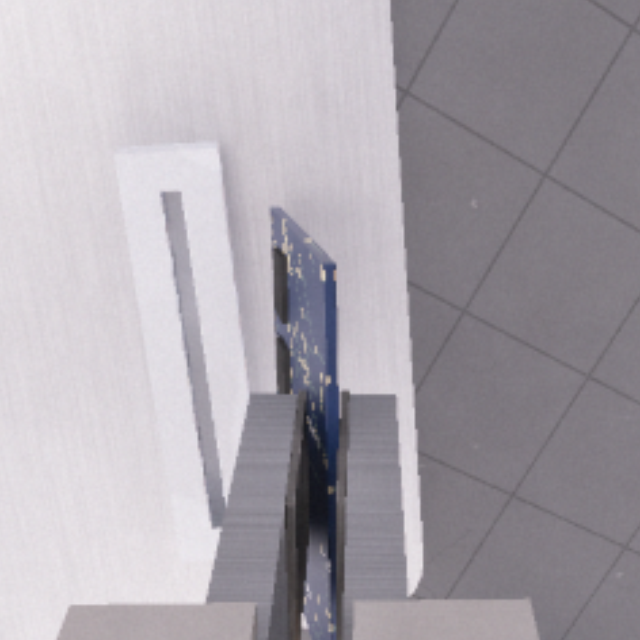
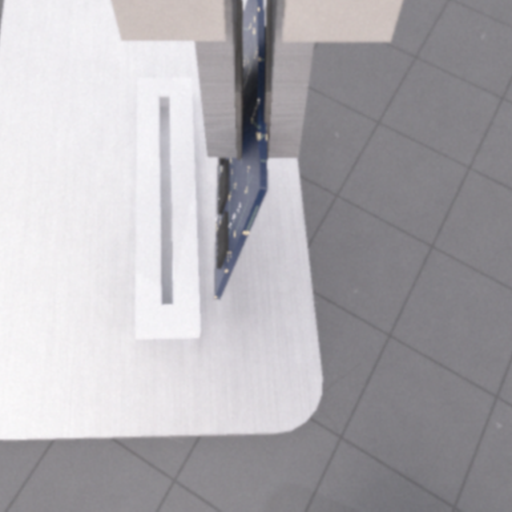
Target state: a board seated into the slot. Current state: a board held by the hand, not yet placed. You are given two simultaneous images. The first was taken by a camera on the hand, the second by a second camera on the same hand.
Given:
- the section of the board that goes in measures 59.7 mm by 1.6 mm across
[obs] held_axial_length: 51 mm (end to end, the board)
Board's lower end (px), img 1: [281, 384]
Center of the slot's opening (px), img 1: [197, 370]
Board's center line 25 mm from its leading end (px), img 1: [303, 432]
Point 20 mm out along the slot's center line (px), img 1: [191, 416]
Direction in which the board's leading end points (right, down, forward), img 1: [-0.30, -0.30, 0.91]
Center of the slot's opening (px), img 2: [166, 191]
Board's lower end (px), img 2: [219, 191]
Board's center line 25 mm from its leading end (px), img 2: [237, 135]
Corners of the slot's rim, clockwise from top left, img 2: [159, 95], [170, 95], [173, 304], [161, 304]
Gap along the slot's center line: 5 mm
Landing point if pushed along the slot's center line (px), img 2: [218, 199]
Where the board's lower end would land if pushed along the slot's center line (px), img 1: [280, 375]
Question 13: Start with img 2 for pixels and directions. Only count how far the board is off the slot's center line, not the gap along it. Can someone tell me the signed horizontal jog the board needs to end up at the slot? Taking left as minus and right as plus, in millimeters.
-14 mm
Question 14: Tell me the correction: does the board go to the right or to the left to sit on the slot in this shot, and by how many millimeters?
To the left, 14 millimeters
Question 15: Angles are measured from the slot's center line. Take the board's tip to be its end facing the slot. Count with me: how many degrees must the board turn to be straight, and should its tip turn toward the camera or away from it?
5 degrees, away from the camera.
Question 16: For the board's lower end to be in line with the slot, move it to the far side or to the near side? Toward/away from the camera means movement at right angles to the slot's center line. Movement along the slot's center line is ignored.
Far side
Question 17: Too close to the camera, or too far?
Too close.
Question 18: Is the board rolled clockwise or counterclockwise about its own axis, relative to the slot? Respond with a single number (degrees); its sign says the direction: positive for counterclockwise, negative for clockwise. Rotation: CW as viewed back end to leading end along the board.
-4
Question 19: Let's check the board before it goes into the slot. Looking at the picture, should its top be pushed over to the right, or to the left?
Left
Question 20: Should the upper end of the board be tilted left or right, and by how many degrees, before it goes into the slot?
Left, 6 degrees
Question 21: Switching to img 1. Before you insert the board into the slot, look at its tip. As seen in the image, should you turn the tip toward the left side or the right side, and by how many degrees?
The right side, 6 degrees
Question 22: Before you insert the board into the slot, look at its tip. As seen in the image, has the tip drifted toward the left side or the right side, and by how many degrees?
The left side, 6 degrees
